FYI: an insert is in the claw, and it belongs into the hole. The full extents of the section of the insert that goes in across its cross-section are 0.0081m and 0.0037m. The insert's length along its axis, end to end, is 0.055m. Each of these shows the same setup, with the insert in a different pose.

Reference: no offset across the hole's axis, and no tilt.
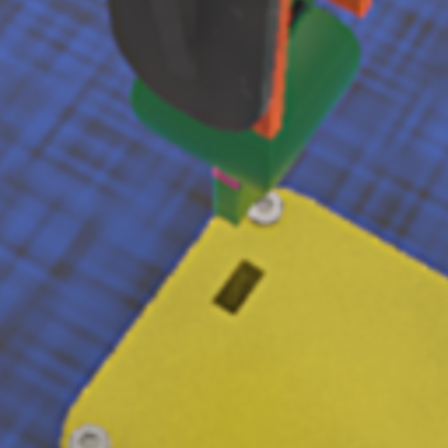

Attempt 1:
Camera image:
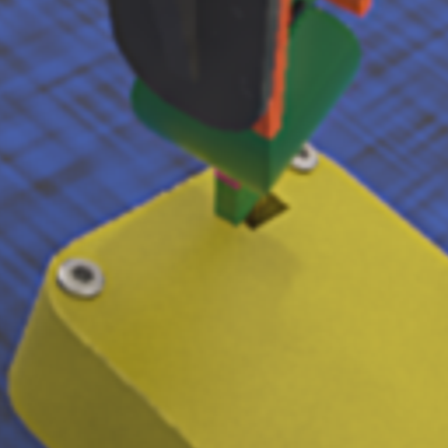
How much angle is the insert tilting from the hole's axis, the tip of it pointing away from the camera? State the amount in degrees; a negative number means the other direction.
24
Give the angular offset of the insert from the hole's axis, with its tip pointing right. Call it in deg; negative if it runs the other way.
10
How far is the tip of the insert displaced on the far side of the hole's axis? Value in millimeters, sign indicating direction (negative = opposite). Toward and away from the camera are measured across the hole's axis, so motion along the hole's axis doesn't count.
-2.5
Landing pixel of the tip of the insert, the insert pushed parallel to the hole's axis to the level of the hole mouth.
(236, 211)
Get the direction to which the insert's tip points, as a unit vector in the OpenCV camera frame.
[-0.05, 0.54, 0.84]

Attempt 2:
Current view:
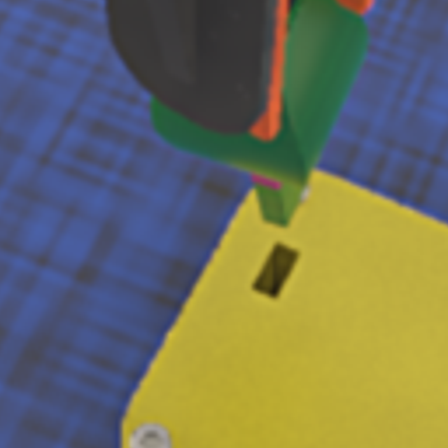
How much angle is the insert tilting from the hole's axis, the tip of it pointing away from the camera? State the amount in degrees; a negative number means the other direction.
0
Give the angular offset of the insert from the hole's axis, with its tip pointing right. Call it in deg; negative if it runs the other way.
8
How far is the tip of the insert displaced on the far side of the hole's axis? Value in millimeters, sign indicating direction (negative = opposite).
-1.8
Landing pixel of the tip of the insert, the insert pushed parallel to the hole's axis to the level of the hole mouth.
(279, 282)
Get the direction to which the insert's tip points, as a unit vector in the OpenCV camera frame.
[0.10, 0.55, 0.83]

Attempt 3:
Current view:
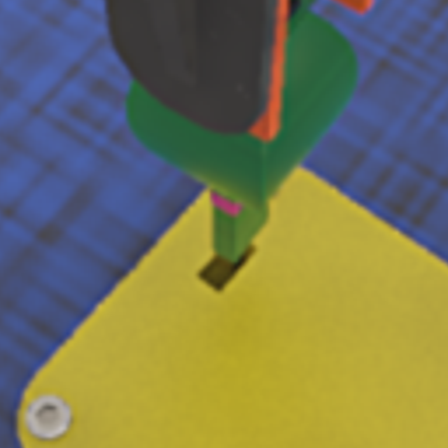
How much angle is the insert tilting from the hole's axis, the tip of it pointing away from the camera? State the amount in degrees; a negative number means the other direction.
-6
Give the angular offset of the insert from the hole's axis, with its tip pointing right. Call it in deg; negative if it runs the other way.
-1
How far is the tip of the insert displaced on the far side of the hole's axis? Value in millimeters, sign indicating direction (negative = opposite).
-0.9
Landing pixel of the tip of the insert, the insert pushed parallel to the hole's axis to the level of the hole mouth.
(239, 267)
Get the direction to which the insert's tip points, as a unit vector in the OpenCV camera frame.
[-0.04, 0.64, 0.77]

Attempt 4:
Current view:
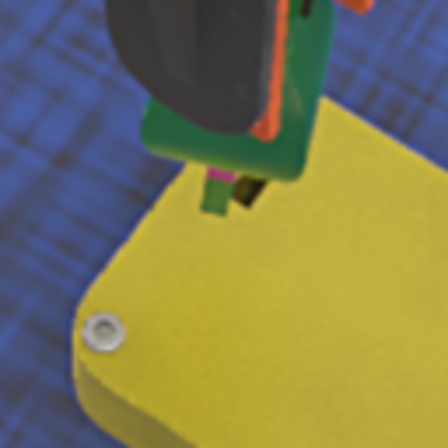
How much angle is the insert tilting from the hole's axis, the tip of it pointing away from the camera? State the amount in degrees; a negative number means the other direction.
-1
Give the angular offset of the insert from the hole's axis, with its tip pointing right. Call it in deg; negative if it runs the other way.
0
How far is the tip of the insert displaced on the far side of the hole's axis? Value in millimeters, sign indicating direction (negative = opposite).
-10.4
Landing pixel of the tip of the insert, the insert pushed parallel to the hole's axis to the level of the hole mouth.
(209, 240)
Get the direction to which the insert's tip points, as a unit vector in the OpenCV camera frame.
[-0.13, 0.51, 0.85]

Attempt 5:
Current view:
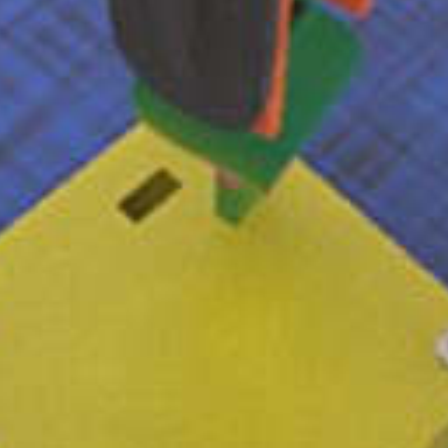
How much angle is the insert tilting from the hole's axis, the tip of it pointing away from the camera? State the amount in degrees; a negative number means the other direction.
1
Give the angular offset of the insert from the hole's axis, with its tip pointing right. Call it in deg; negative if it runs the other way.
-1
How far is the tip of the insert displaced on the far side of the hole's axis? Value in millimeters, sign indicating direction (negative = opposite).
-2.0
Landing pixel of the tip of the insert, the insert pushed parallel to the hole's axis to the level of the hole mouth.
(242, 202)
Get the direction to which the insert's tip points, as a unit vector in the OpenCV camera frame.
[-0.05, 0.54, 0.84]
